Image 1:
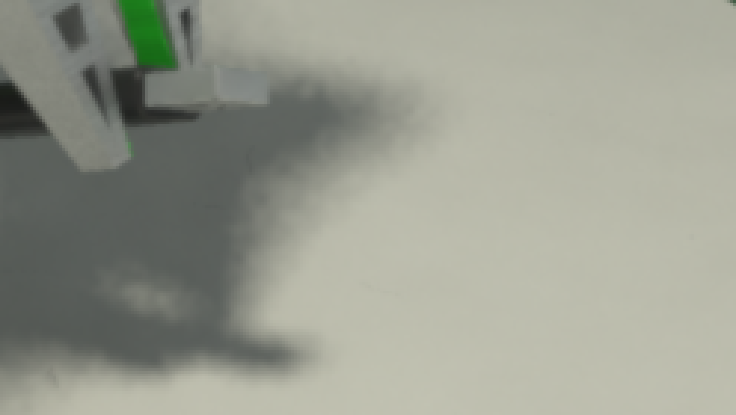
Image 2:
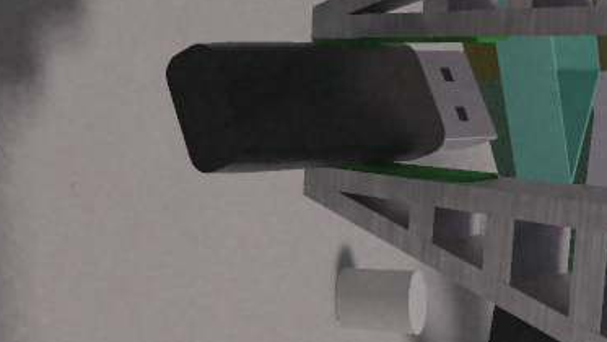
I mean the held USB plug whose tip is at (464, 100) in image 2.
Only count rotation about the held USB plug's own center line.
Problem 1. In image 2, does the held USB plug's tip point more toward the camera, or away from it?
away
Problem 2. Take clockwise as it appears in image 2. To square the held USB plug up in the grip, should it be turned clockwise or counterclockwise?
clockwise
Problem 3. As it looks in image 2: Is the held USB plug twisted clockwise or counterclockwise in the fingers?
counterclockwise
